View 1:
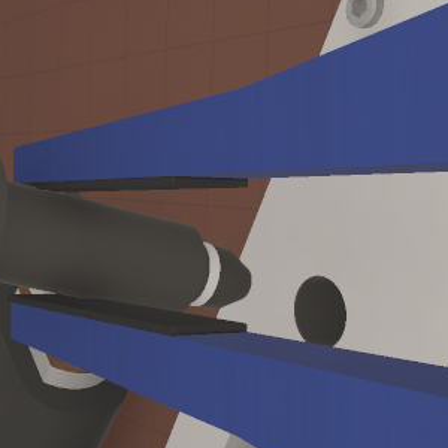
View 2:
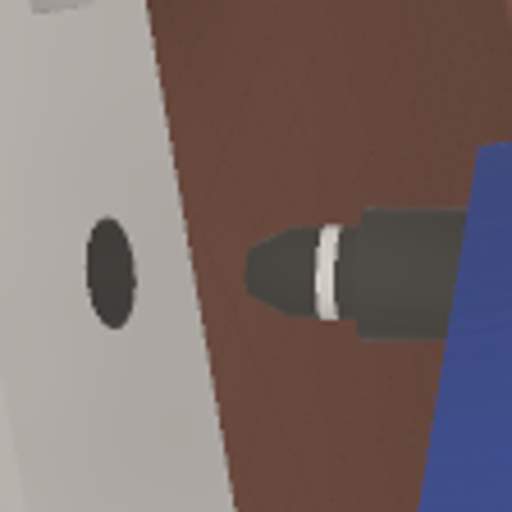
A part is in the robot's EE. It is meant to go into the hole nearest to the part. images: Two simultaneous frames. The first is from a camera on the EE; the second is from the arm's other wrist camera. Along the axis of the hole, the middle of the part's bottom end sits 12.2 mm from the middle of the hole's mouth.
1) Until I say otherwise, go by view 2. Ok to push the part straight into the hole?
Not yet. Tilt the part's back end 8 degrees toward the top of the picture and 8 degrees toward the viewer, pivoting on its tip. Shift the part 1.4 mm toward the top of the picture and 5.0 mm toward the viewer. Then push it straight in.
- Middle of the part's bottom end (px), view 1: (240, 283)
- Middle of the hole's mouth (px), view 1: (319, 312)
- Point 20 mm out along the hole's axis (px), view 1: (207, 316)
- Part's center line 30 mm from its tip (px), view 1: (59, 243)
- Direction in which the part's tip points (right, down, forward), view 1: [0.89, 0.21, 0.40]
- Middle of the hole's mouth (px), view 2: (111, 273)
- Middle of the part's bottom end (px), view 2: (251, 270)
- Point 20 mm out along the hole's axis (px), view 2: (310, 249)
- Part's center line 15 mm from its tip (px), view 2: (402, 273)
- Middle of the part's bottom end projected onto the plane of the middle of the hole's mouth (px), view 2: (135, 284)
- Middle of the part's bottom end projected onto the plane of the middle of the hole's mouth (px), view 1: (306, 281)
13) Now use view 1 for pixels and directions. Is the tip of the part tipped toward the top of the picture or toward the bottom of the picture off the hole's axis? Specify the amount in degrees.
Down, 11 degrees
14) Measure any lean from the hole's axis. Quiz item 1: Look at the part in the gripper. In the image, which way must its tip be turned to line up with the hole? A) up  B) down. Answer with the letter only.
A
